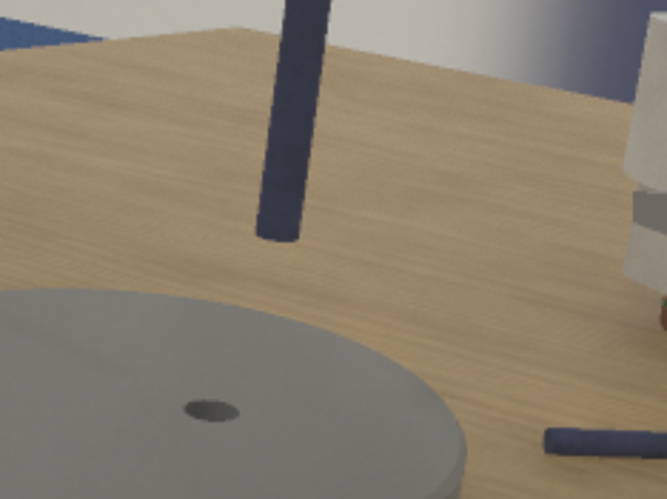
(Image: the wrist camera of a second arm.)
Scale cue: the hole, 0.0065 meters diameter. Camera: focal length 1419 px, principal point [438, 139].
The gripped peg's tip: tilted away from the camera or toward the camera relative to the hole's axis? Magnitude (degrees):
toward, 1°
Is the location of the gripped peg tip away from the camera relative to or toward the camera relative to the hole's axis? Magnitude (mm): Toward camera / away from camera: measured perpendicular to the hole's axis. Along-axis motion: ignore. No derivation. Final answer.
toward, 4 mm
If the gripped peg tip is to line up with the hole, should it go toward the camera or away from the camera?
away
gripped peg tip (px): [276, 236]
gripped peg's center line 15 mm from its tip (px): [294, 104]
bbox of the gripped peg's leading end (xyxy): [254, 230, 298, 242]
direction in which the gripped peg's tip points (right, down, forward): [-0.15, 0.98, 0.16]
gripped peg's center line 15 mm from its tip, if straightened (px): [294, 104]
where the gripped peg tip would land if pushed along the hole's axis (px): [250, 429]
